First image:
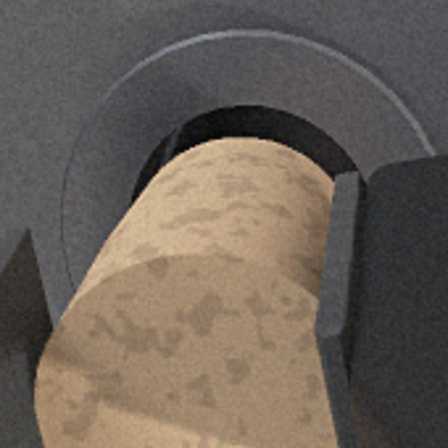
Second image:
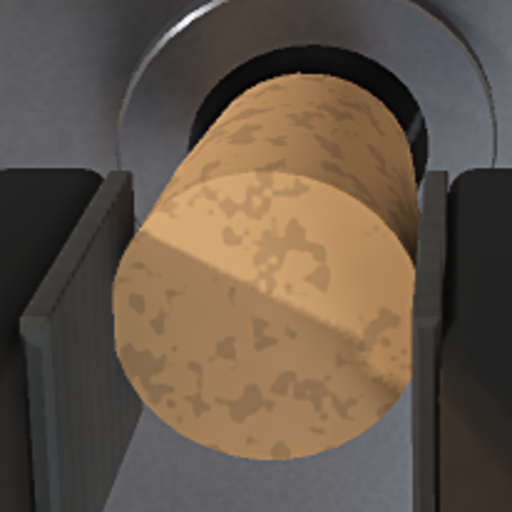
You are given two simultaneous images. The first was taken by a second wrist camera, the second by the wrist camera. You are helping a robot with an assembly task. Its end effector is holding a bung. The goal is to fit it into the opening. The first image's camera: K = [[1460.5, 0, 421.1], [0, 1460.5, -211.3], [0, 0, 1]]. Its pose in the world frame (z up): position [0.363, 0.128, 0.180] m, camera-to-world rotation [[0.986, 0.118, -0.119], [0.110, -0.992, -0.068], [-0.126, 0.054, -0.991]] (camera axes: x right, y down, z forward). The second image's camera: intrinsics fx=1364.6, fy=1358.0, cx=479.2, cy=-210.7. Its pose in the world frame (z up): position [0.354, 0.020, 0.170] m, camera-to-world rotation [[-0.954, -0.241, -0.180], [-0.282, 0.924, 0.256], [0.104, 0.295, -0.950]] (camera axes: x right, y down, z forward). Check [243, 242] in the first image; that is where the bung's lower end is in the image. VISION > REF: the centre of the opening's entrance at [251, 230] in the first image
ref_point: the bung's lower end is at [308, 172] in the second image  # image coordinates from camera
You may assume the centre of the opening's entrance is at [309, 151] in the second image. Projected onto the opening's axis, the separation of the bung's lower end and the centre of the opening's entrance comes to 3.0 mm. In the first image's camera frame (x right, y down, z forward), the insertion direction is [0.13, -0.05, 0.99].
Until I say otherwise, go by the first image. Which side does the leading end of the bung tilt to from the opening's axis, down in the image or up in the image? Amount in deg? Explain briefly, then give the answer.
Leading end at [243, 242]
20 mm back along its center line: [206, 387]
If it were straight, that would be at [167, 353]
The difference has a component of 33.8 px down in the image
At about 14.92 px/mm, that's 33.8 / 14.92 = 2.3 mm
Its rear end leans asin(2.3 / 20) = 7° that way, so its leading end points up in the image
Final answer: 7° up
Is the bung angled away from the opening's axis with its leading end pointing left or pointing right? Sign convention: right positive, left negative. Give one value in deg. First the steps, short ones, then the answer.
Leading end at [243, 242]
20 mm back along its center line: [206, 387]
If it were straight, that would be at [167, 353]
The difference has a component of 37.2 px right
At about 14.87 px/mm, that's 37.2 / 14.87 = 2.5 mm
Its rear end leans asin(2.5 / 20) = 7° that way, so its leading end points left
Final answer: -7
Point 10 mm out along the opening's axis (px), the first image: [219, 278]
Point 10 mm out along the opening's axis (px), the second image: [307, 220]
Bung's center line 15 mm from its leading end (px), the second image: [283, 263]
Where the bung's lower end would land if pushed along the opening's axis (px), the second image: [308, 152]
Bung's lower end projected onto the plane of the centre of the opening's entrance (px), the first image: [252, 229]
